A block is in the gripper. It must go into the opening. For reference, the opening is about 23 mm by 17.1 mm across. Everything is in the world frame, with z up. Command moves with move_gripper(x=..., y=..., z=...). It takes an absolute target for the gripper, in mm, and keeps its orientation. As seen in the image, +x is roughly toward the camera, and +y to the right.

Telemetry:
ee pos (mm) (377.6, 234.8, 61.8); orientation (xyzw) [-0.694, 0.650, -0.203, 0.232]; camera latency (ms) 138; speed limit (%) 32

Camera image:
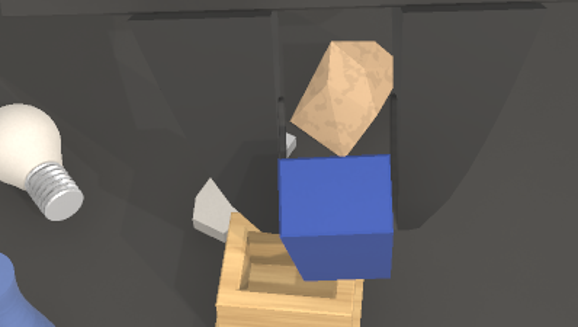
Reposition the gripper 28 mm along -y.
move_gripper(x=377.6, y=206.8, z=61.8)
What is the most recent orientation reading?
[-0.694, 0.650, -0.203, 0.232]
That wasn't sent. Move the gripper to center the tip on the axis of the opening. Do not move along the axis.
move_gripper(x=377.4, y=220.9, z=61.8)
